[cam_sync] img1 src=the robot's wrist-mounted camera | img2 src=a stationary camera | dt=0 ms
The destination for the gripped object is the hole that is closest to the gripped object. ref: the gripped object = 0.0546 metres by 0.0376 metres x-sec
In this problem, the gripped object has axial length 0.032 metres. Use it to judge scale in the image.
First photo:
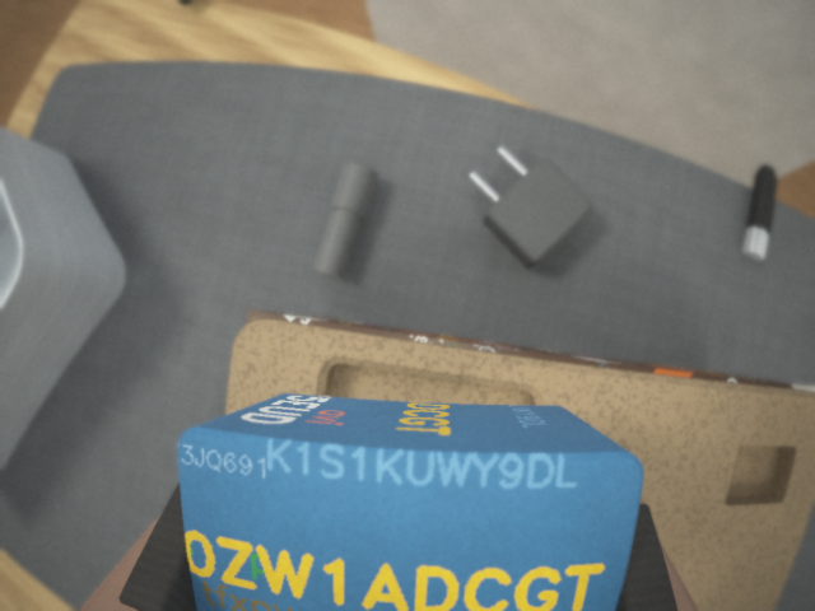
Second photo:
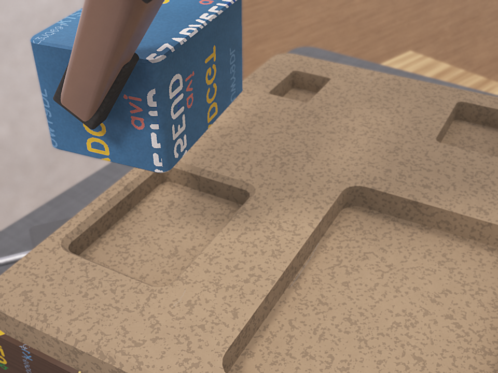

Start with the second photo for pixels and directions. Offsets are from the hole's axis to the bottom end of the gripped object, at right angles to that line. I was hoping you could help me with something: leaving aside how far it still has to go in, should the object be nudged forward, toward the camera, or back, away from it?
forward
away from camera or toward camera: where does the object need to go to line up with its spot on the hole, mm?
toward camera, 1.2 mm
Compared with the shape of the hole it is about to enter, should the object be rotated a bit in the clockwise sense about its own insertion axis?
Yes
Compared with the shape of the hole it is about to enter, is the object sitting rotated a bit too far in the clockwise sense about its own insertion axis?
No
